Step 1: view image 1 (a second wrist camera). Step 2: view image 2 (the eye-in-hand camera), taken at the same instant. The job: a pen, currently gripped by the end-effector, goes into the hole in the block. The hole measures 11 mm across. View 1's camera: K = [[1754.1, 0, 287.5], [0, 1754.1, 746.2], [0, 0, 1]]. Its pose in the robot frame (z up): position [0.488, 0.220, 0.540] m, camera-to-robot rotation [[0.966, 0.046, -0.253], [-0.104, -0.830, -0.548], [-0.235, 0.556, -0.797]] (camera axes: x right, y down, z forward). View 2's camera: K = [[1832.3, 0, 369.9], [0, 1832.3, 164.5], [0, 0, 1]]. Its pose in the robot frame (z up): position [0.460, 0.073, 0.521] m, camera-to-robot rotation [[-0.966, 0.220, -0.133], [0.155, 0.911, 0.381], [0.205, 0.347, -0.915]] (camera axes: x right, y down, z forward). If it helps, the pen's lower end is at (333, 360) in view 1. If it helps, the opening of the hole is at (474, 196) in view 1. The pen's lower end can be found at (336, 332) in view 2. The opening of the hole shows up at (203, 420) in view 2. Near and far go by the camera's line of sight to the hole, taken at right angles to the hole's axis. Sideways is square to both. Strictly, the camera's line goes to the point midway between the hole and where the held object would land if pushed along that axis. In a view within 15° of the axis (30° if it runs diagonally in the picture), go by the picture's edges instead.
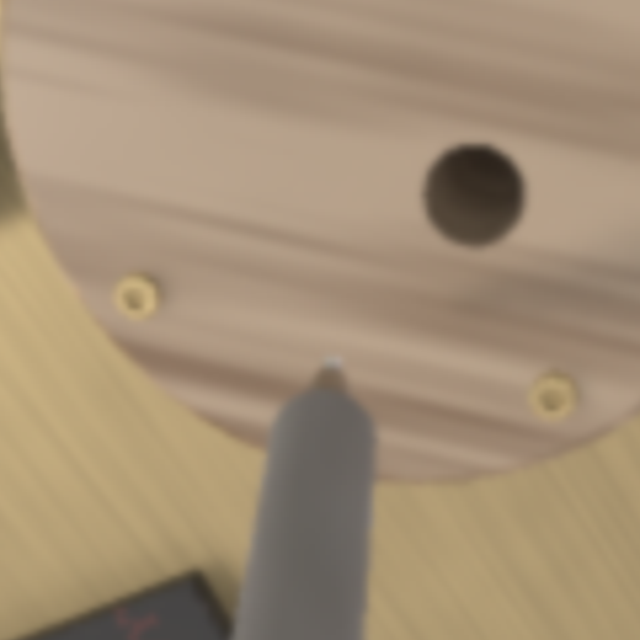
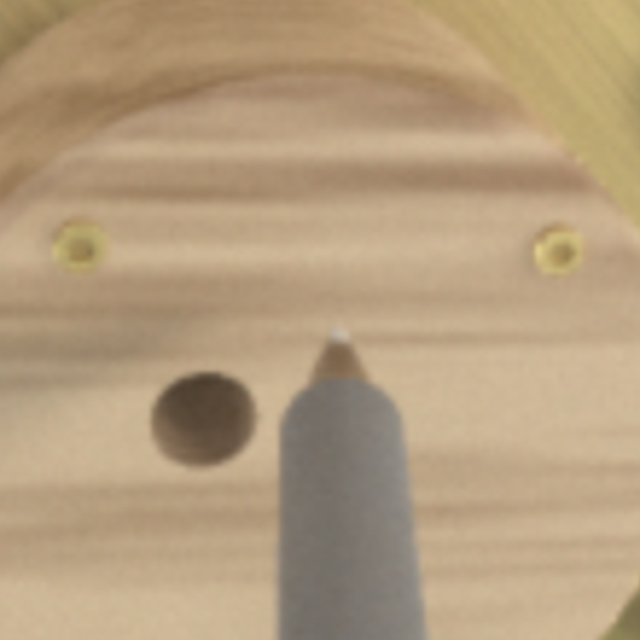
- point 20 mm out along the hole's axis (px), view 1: (442, 259)
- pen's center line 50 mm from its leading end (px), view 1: (303, 603)
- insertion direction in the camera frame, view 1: [0.24, -0.56, 0.80]
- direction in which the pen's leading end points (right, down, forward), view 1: [0.07, -0.58, 0.81]
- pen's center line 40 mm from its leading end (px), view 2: (348, 572)
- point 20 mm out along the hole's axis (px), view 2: (230, 524)
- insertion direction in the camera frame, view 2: [-0.21, -0.35, 0.91]
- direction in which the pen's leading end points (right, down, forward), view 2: [-0.04, -0.35, 0.93]
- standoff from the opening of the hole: 13 mm
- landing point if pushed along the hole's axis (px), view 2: (312, 276)
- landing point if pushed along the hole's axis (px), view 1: (357, 316)
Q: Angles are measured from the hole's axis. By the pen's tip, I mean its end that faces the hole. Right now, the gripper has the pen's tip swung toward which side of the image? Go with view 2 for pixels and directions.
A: Right
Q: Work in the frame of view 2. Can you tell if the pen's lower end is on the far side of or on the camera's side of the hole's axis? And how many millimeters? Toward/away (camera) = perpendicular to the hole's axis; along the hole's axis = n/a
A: camera's side, 11 mm
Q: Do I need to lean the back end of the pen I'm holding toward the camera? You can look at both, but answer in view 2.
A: No.
